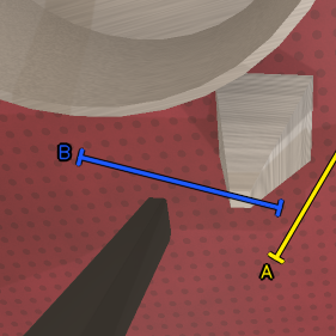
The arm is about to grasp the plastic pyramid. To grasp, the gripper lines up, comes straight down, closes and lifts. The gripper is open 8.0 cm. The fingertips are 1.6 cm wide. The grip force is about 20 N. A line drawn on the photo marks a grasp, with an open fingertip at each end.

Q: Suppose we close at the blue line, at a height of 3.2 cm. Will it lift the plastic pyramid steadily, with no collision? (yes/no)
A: no
